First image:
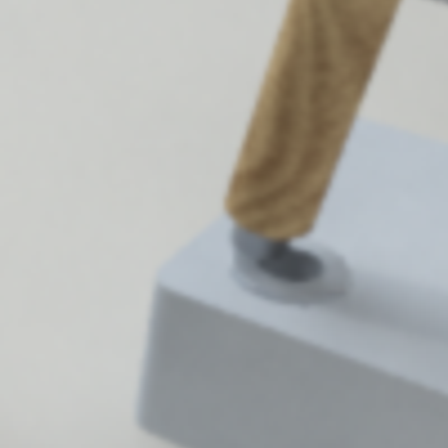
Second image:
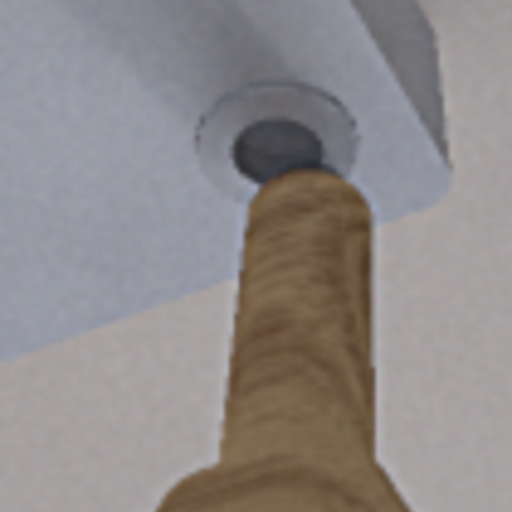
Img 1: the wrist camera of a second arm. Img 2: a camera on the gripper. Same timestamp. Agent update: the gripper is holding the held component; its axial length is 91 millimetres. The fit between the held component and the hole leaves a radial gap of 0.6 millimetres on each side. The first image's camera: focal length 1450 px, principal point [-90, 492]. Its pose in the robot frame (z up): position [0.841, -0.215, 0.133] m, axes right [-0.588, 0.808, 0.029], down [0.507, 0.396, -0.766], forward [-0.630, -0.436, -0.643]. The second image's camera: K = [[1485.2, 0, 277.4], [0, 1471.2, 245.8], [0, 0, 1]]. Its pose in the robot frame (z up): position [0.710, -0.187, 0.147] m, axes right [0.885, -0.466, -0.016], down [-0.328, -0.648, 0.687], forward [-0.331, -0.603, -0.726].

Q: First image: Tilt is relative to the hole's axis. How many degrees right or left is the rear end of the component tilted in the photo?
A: 7° right.
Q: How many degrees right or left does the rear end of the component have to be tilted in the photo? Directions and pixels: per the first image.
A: 7° left.
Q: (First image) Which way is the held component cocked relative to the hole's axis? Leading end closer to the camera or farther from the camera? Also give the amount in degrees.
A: Farther, 4 degrees
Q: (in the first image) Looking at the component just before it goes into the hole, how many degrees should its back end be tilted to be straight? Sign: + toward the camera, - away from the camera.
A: -4°
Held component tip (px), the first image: [258, 243]
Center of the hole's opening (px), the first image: [290, 263]
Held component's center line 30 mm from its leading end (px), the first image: [325, 53]
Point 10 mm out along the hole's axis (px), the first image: [305, 201]
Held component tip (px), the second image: [311, 193]
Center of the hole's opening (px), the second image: [277, 154]
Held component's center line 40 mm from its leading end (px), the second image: [297, 455]
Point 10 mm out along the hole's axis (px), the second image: [276, 217]
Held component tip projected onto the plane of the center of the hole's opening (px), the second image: [311, 180]
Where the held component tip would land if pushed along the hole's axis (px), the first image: [255, 256]
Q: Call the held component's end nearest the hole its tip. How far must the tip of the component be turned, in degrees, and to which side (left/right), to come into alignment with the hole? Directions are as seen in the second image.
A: 2 degrees, left
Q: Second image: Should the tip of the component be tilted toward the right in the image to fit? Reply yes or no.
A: no
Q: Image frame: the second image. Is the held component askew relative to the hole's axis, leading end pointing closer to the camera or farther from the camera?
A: Farther
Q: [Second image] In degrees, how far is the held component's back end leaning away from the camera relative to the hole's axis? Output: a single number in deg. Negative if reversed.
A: -8
